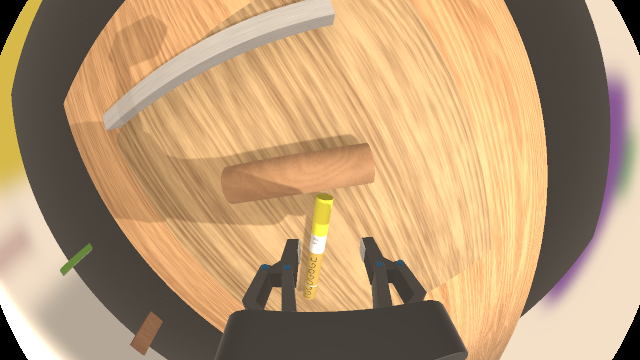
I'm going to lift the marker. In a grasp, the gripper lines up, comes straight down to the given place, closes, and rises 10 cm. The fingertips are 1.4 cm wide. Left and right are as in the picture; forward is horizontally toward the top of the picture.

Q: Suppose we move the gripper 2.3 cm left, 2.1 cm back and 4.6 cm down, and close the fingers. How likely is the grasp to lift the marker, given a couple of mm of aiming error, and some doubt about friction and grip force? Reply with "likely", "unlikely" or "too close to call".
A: likely

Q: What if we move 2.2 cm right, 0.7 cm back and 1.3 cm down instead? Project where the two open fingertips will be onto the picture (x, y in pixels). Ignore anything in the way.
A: [326, 243] and [380, 241]

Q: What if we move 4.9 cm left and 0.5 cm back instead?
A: [244, 248] and [300, 249]

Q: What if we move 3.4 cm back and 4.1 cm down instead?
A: [304, 248] and [350, 247]

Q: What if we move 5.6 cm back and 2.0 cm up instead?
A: [302, 306] and [357, 304]

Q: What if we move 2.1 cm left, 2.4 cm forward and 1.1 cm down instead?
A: [274, 213] and [334, 212]

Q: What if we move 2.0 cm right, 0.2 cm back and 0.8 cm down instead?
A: [324, 242] and [380, 239]

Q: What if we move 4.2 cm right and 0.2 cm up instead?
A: [352, 246] and [407, 242]
